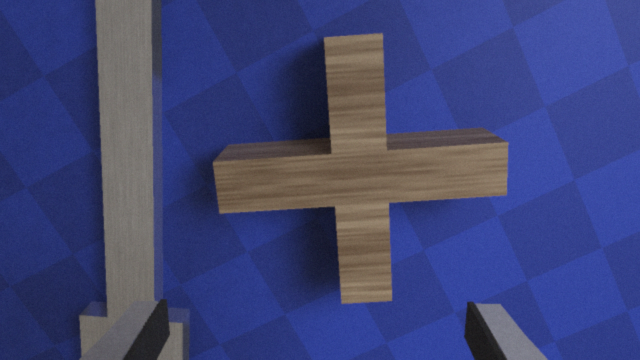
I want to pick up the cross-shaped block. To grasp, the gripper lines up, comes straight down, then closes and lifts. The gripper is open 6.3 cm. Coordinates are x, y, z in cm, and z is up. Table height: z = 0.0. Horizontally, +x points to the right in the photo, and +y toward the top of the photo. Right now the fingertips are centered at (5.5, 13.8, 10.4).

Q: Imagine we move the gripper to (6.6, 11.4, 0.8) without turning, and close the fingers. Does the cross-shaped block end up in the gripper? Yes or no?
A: Yes

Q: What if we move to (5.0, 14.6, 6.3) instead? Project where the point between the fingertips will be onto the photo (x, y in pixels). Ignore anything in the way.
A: (301, 215)

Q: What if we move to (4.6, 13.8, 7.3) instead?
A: (284, 256)

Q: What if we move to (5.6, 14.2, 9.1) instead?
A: (321, 272)

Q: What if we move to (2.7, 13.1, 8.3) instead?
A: (207, 299)
